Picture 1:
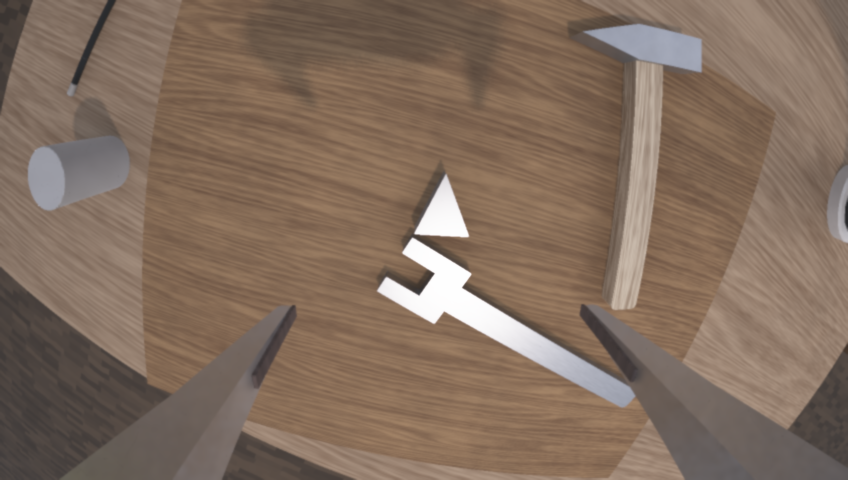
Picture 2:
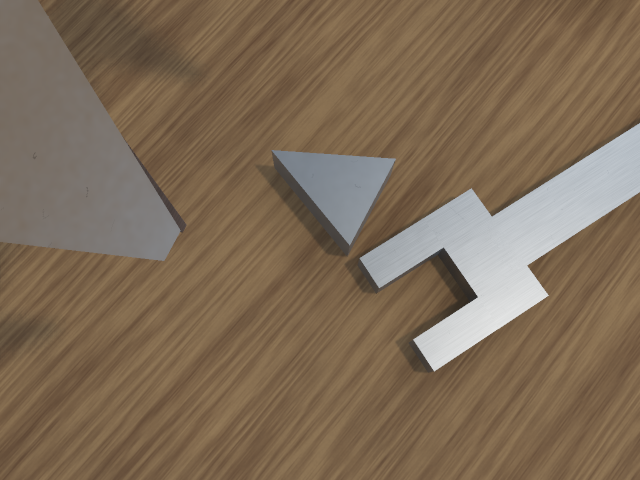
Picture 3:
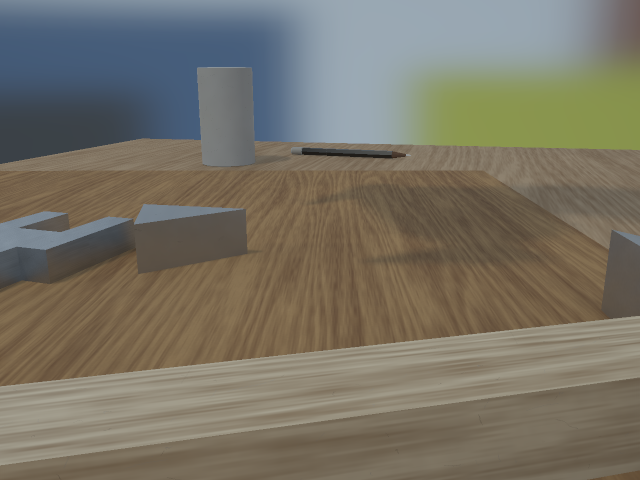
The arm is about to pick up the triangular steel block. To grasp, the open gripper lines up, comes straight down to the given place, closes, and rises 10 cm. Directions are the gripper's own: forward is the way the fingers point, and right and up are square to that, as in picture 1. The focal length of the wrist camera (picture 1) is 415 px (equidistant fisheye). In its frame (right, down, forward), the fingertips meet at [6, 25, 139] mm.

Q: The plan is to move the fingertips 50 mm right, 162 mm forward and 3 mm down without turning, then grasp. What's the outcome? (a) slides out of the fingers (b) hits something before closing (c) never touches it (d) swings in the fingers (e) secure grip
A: b

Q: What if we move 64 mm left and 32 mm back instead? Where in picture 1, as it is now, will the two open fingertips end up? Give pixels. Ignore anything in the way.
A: [98, 341] and [395, 366]

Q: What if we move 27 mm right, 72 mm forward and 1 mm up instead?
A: [387, 245] and [577, 246]
